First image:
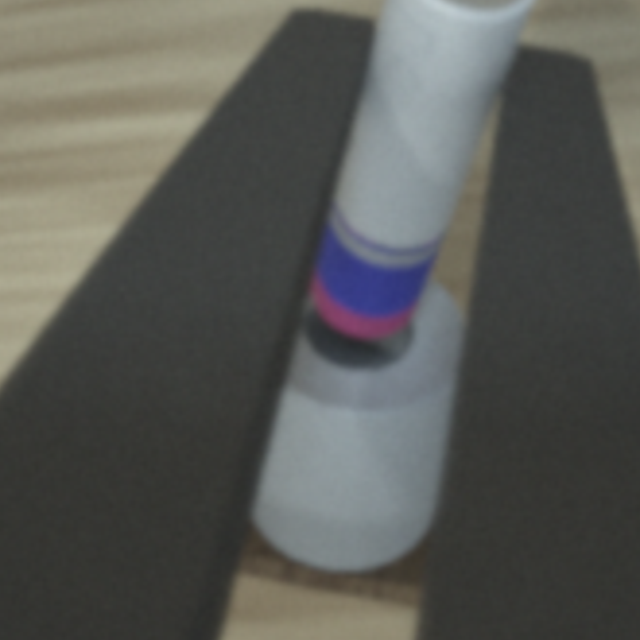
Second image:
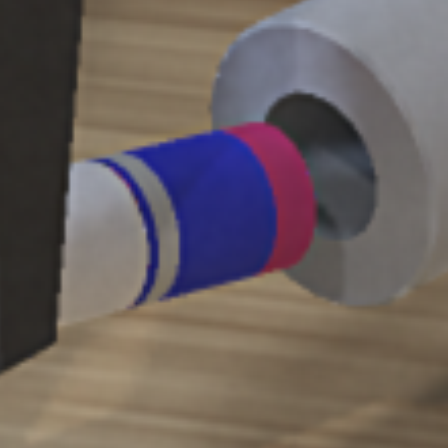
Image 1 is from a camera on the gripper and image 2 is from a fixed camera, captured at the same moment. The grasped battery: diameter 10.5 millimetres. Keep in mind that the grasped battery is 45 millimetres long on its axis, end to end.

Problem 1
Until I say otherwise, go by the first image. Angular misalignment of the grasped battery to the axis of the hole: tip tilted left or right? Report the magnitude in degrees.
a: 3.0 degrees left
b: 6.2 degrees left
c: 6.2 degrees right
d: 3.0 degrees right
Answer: b
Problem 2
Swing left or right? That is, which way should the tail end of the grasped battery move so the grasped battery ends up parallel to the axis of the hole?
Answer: Left
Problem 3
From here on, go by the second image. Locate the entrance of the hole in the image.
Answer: (318, 167)
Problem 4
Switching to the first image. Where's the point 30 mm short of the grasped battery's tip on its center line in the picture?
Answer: (429, 90)
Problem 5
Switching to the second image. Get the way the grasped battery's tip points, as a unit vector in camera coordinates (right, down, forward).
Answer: [0.74, -0.28, 0.62]
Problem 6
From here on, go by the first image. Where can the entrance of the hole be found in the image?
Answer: (359, 328)
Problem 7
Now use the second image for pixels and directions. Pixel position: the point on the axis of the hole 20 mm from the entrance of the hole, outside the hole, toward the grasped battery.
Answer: (122, 270)
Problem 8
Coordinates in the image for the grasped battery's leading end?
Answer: (271, 194)
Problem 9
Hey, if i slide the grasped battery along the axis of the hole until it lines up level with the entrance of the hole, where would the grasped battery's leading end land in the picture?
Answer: (317, 170)
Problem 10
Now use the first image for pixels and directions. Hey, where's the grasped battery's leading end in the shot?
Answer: (364, 293)
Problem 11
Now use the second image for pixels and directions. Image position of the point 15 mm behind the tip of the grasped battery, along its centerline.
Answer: (104, 235)
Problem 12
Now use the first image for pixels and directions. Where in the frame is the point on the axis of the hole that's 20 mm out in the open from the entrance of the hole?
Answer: (376, 180)
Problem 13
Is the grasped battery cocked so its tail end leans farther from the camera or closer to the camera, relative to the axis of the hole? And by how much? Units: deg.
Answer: Closer, 9.1 degrees
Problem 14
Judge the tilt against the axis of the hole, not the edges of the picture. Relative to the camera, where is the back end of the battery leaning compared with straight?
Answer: Toward the camera
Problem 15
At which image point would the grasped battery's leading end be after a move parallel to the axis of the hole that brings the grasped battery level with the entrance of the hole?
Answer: (361, 326)
